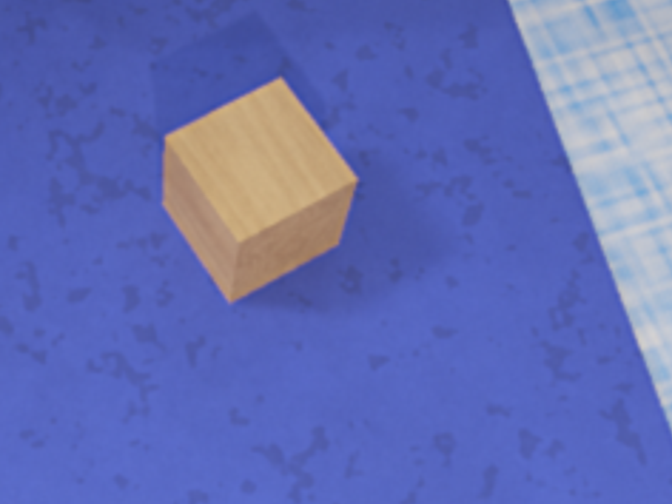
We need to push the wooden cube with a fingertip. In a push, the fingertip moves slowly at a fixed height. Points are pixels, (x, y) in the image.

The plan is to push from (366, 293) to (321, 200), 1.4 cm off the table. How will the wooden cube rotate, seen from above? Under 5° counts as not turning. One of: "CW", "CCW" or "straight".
CCW
